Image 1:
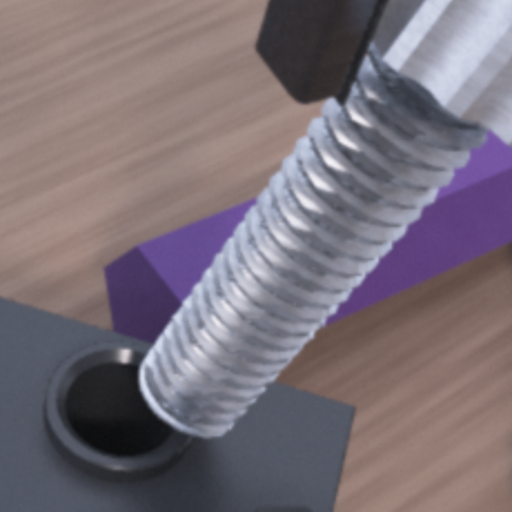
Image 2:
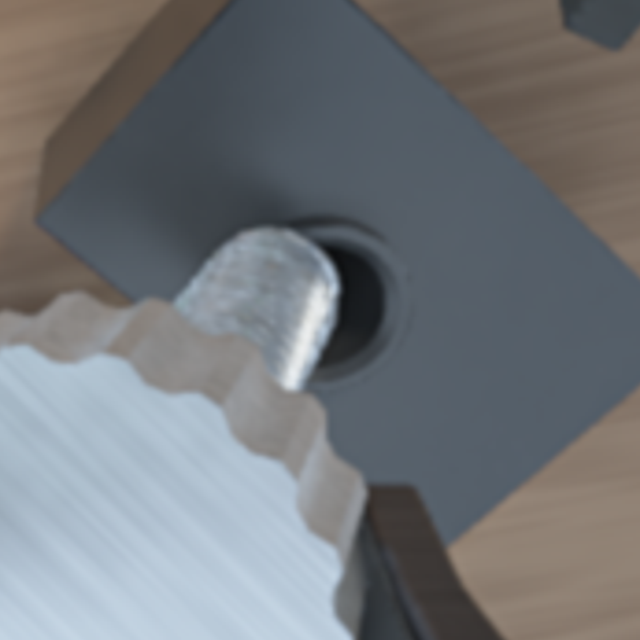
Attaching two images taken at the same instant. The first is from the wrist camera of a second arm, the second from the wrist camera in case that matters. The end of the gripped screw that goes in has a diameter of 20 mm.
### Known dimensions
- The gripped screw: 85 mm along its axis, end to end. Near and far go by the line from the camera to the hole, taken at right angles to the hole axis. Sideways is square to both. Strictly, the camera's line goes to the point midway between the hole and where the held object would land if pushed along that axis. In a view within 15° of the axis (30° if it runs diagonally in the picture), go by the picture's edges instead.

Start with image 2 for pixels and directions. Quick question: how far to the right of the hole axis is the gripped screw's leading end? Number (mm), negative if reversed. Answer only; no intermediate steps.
-5.4

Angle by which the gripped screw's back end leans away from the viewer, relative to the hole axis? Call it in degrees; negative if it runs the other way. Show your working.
Tip at [272, 290]
50 mm back along its center line: [180, 433]
If it were straight, that would be at [333, 452]
The difference has a component of 60.4 px toward the viewer
At about 7.92 px/mm, that's 60.4 / 7.92 = 7.6 mm
Its back end leans asin(7.6 / 50) = 9° that way, so its tip points away from the viewer
Final answer: -9

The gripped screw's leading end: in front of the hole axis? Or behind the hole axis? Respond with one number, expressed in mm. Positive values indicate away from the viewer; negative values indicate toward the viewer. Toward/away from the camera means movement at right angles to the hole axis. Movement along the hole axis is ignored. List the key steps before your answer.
Image 2: tip at [272, 290], hole at [321, 312]
Image 1: tip at [186, 395], hole at [122, 402]
Let g be the gap along the axis, d the offset away from image 2's camera, and s the offset to the right in image 2
s ≈ -5.4 mm
In image 2 it looks -5.8 mm out along the axis: 0.41 g + 0.91 d + 0.03 s = -5.8
In image 1 it looks 4.0 mm out along the axis: 0.58 g + 0.39 d - 0.71 s = 4.0
Solving: g = 6.4 mm, d = -9.1 mm
Final answer: -9.1

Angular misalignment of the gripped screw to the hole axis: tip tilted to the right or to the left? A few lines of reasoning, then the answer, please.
Tip at [272, 290]
50 mm back along its center line: [180, 433]
If it were straight, that would be at [333, 452]
The difference has a component of 133.1 px to the left
At about 9.04 px/mm, that's 133.1 / 9.04 = 14.7 mm
Its back end leans asin(14.7 / 50) = 17° that way, so its tip points to the right
Final answer: right
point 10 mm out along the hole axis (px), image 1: [131, 369]
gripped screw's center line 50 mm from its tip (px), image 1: [364, 170]
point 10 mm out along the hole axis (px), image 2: [332, 337]
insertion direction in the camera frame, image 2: [0.02, -0.42, 0.91]
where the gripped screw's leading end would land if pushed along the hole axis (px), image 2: [267, 276]
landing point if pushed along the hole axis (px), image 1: [179, 414]

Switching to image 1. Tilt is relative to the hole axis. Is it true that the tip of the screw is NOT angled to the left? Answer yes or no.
no

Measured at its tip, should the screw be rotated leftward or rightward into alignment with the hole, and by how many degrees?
Rightward, 15°
